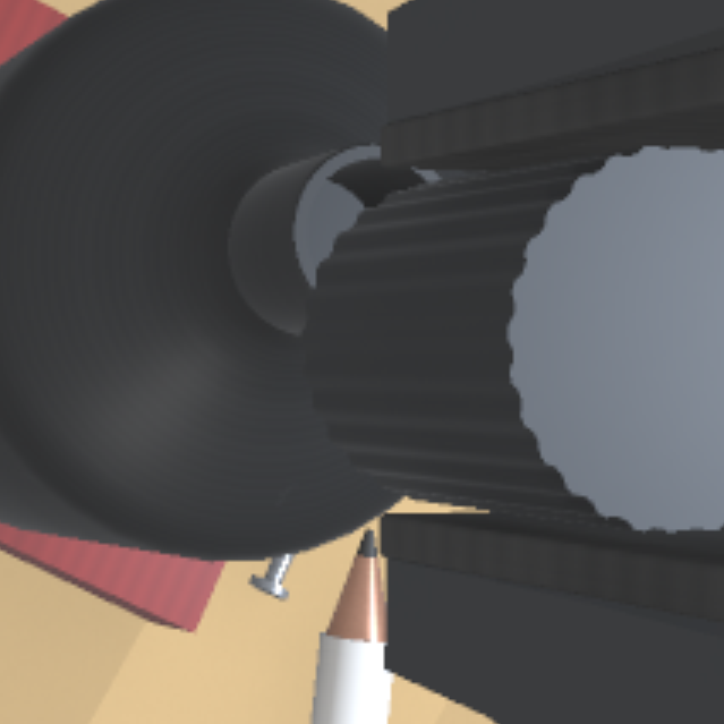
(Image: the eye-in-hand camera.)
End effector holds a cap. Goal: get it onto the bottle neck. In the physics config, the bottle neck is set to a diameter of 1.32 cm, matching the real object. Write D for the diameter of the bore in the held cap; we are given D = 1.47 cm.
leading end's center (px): (449, 342)
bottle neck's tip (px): (378, 234)
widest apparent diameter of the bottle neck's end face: 187 px
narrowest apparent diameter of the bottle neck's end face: 171 px
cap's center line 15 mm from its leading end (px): (584, 340)
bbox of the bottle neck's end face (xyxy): [291, 141, 463, 327]
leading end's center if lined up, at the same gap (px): (577, 190)
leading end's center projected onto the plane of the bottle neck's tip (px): (270, 359)
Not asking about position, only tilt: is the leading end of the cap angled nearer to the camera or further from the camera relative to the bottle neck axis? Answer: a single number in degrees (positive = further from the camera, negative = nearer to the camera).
-2
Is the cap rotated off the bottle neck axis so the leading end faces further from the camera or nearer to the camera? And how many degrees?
nearer, 2°
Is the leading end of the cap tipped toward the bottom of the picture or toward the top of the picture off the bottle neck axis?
up
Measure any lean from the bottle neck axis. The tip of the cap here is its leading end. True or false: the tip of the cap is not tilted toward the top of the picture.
False
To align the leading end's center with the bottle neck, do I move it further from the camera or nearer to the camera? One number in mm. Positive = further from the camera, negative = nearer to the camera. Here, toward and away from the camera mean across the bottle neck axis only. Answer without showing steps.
9.5
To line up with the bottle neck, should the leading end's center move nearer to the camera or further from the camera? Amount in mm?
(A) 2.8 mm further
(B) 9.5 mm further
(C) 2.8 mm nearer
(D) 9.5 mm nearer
B
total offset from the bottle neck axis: 12.1 mm
